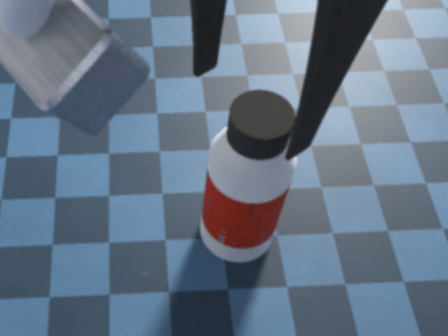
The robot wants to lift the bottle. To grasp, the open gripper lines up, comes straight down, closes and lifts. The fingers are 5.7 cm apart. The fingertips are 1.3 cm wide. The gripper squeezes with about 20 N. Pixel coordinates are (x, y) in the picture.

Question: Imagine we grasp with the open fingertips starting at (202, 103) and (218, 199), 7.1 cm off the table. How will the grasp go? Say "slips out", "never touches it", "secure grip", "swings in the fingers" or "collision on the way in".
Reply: slips out
